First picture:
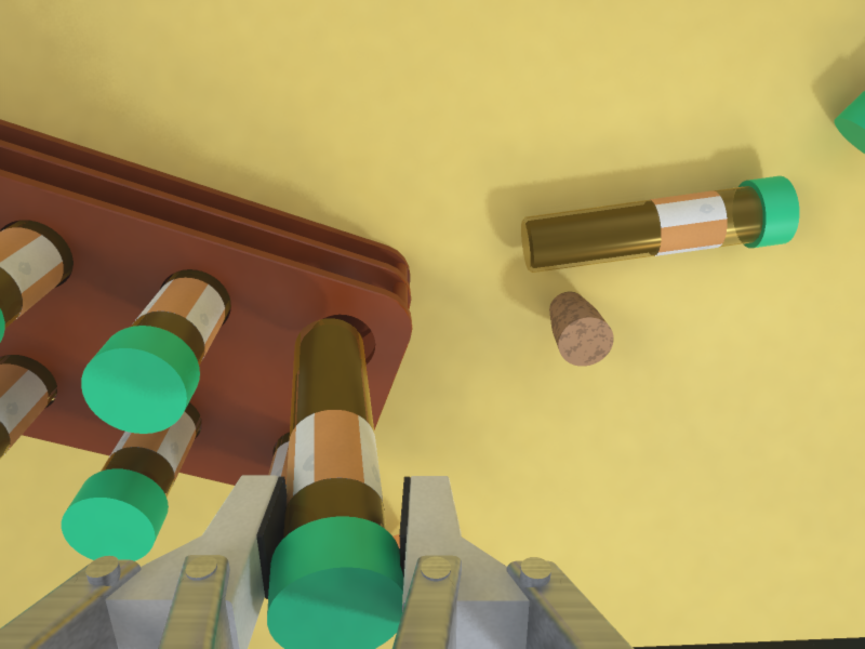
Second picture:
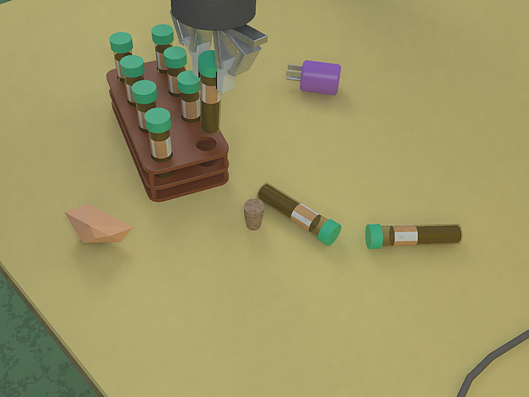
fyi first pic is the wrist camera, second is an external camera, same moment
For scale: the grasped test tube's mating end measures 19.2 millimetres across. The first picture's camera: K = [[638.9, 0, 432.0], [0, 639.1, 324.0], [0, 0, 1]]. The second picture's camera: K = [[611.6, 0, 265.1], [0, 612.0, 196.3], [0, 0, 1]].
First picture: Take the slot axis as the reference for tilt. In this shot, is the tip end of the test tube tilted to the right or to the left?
It's tilted to the left.
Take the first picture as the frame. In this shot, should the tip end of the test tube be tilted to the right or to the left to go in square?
It should be tilted to the right.
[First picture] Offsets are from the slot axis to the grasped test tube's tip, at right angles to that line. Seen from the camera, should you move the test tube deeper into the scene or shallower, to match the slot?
Deeper
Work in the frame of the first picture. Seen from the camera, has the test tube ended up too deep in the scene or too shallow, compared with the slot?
Too shallow
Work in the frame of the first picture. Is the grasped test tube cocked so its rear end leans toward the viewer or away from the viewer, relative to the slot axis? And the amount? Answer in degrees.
0.6 degrees away
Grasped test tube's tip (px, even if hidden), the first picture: (329, 346)
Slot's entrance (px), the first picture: (341, 344)
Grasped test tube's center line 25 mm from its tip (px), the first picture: (331, 398)
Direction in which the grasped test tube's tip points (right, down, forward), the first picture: [-0.16, -0.48, 0.86]
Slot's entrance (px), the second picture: (206, 143)
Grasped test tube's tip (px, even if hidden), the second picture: (210, 128)
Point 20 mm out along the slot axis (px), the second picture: (205, 128)
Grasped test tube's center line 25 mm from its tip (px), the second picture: (210, 110)
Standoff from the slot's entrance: 14.2 mm
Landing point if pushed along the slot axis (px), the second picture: (210, 139)
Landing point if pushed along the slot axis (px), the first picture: (334, 323)
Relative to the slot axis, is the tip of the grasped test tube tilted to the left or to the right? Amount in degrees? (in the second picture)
2.3 degrees left
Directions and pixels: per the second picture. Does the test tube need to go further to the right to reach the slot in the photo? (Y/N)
N
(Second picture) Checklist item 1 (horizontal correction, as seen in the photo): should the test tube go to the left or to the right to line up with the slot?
Left
